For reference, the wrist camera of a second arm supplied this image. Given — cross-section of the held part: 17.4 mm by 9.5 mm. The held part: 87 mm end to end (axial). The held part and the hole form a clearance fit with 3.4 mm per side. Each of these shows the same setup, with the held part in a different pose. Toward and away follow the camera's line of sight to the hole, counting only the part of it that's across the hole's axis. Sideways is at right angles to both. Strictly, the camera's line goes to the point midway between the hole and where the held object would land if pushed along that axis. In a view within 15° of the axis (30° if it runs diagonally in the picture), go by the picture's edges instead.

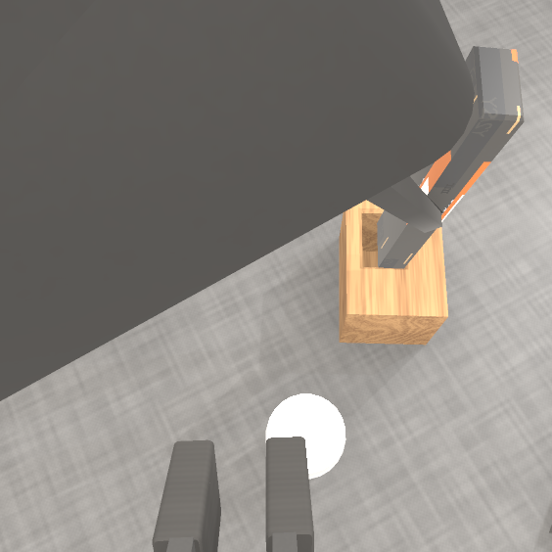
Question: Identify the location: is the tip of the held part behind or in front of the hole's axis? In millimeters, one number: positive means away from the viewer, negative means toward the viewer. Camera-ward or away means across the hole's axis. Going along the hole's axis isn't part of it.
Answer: -9.9
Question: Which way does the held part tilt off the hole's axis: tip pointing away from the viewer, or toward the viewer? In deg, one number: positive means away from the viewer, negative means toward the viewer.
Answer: +3.4
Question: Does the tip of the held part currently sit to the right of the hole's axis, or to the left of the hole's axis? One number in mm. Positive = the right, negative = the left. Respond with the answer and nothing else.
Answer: +3.4
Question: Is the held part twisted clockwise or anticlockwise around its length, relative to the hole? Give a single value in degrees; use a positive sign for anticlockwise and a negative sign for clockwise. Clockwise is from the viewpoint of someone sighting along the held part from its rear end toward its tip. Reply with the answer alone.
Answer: +0.8
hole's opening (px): (383, 238)
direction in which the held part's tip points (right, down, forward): [-0.09, 0.24, 0.97]
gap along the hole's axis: 12.7 mm

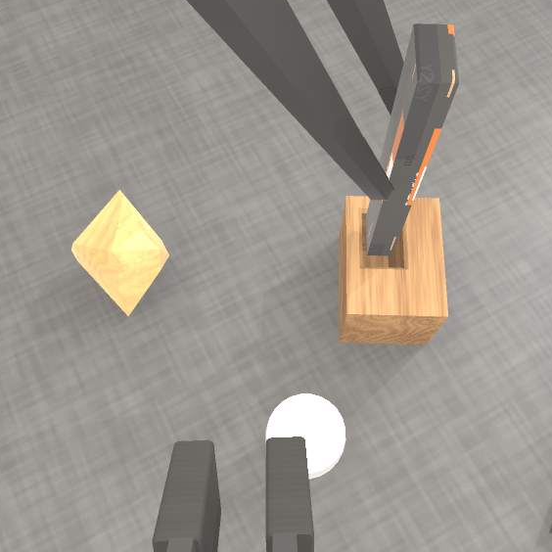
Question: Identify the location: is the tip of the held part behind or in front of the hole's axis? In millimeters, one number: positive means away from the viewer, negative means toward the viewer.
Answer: -2.2
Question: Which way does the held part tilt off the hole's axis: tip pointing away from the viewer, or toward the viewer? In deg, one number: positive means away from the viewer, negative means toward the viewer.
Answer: +0.2
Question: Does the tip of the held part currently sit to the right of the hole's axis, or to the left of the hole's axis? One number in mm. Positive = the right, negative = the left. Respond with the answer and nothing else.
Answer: -1.9
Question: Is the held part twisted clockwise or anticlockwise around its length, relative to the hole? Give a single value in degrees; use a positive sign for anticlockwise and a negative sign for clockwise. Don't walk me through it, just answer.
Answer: 0.0
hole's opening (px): (383, 238)
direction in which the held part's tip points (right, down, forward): [-0.01, 0.33, 0.94]
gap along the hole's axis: 4.2 mm

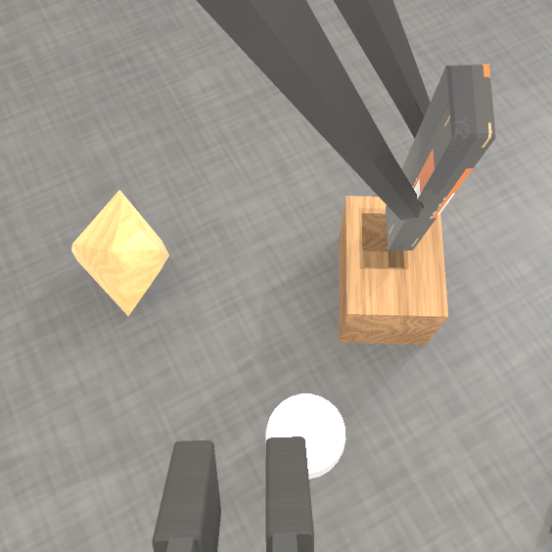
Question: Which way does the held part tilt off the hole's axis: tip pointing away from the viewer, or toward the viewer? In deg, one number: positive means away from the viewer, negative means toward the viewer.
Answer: +11.0
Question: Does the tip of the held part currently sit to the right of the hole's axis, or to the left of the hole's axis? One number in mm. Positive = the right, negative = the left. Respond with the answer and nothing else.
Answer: +4.5
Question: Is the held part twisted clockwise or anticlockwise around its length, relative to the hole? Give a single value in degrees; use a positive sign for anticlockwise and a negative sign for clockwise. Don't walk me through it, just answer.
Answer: +3.1
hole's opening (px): (383, 238)
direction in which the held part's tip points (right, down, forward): [0.01, 0.14, 0.99]
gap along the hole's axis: 7.5 mm

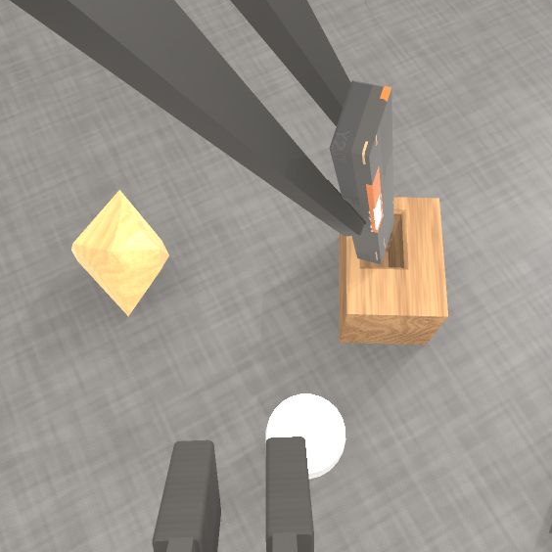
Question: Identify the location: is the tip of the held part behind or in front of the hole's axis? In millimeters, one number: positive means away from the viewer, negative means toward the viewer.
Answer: -3.7
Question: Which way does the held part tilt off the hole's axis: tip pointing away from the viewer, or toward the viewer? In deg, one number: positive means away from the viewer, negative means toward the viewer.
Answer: +12.4
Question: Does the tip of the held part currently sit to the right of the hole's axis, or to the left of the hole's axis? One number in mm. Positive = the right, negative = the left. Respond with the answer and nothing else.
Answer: -2.3
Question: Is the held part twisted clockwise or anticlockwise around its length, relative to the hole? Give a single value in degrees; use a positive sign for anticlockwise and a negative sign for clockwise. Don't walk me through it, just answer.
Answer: -18.0
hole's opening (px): (383, 238)
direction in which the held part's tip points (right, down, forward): [0.18, 0.17, 0.97]
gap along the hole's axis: 2.5 mm

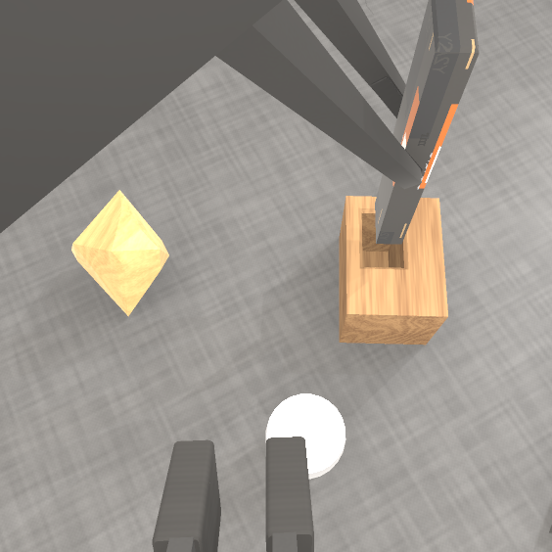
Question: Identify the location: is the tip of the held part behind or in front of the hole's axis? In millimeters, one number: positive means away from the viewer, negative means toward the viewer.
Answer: 0.0
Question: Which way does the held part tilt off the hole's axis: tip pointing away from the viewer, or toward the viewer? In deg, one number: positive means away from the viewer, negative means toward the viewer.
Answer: 0.0
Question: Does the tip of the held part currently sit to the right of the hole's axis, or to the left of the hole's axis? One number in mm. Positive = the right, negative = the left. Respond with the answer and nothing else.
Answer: 0.0
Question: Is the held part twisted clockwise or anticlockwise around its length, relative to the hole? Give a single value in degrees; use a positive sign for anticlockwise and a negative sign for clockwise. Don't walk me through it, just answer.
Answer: 0.0
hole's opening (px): (383, 238)
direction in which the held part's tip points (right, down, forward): [-0.01, 0.33, 0.94]
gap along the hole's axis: 10.6 mm

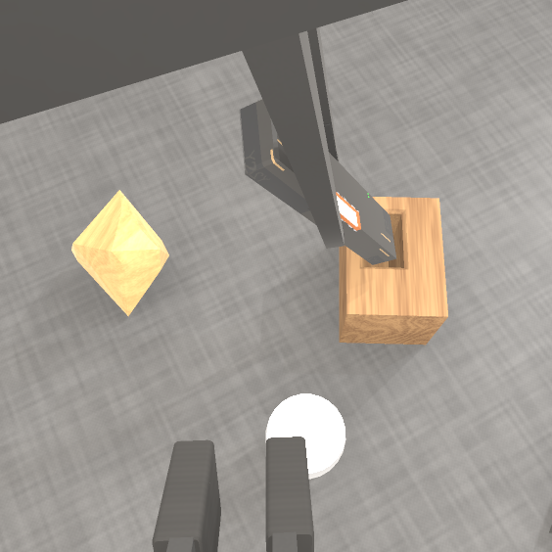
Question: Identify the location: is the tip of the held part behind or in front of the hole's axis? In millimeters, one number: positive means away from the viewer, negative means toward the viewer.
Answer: -5.9
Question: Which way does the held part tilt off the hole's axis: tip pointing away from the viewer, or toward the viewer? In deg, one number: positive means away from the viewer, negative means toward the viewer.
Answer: +19.0
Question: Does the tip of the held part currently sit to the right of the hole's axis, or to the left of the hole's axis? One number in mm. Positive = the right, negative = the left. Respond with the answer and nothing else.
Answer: -0.1
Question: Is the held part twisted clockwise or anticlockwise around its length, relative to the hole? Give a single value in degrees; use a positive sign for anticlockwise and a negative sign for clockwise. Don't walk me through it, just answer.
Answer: +5.7
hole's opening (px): (383, 238)
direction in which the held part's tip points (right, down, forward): [0.47, 0.15, 0.87]
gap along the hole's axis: 8.0 mm

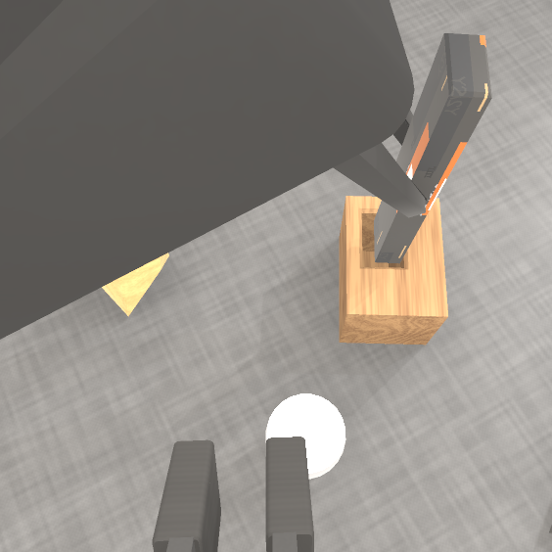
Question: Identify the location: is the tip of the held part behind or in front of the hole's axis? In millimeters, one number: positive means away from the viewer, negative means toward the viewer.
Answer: -5.5
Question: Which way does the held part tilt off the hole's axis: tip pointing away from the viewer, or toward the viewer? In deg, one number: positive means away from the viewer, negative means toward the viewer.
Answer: +0.7
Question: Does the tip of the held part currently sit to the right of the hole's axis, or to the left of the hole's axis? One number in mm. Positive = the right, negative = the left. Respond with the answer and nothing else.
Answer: +1.7
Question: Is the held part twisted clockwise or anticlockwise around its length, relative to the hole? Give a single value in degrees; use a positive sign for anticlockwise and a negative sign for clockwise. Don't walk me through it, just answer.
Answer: 0.0
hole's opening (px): (383, 238)
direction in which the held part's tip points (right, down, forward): [-0.05, 0.31, 0.95]
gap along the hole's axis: 6.9 mm

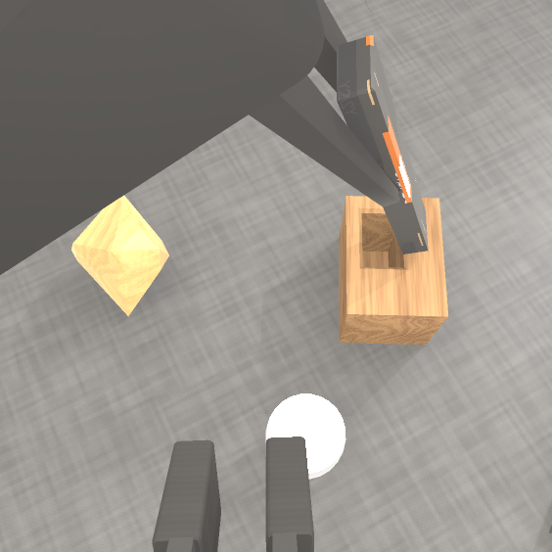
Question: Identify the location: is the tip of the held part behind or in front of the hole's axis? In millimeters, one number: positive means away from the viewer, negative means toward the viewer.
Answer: +4.7
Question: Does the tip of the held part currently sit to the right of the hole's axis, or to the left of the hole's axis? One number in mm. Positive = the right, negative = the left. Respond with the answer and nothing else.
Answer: +10.9
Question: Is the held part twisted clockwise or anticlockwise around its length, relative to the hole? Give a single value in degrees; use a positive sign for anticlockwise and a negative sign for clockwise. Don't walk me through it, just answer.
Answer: 0.0
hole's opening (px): (383, 238)
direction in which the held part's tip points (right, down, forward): [0.36, 0.32, 0.88]
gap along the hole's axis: 3.4 mm
